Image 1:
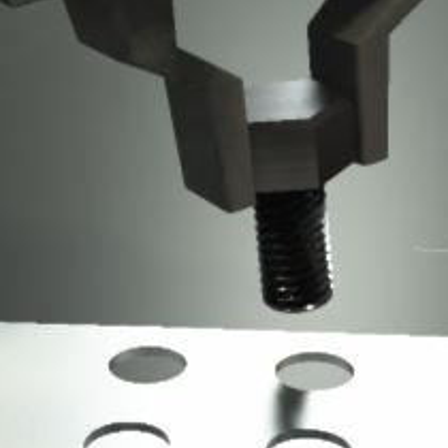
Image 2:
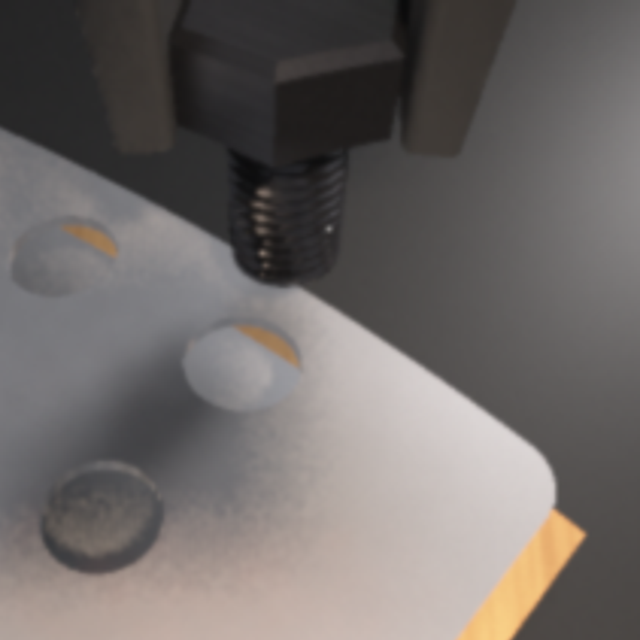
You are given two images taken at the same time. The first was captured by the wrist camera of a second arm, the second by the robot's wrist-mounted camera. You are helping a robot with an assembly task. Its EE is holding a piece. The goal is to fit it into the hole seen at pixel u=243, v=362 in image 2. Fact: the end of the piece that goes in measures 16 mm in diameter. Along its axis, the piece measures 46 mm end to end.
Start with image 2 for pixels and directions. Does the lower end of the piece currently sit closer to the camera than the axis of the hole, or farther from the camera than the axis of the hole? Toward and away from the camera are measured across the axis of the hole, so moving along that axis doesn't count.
Farther

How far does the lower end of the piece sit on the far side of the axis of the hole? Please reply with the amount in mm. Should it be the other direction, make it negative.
+14.6

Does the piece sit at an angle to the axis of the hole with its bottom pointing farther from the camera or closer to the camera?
Closer

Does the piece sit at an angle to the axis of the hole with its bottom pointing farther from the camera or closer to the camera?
Closer

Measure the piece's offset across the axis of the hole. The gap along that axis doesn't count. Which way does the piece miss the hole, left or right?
right

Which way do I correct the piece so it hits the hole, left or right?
left

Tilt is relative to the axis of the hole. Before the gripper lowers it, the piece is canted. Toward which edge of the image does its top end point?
Left

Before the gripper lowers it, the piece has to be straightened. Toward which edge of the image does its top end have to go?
Right
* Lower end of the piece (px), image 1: (297, 297)
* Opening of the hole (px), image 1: (314, 370)
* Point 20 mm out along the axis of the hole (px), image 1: (316, 287)
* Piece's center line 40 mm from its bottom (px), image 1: (283, 127)
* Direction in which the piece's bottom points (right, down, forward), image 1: [0.12, 0.86, 0.50]
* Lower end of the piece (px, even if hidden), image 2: (285, 251)
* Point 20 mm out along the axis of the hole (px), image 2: (253, 283)
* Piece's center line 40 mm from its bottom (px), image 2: (291, 40)
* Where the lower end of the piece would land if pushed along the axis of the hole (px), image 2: (278, 290)
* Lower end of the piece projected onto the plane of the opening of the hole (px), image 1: (296, 338)

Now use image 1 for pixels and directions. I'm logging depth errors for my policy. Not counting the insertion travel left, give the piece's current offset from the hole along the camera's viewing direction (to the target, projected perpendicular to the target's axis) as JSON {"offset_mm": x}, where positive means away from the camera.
{"offset_mm": 14.5}

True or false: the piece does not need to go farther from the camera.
True

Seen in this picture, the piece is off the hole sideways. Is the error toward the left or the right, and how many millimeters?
Toward the left, 4.0 mm

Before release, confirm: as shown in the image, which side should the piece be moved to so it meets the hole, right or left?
Right
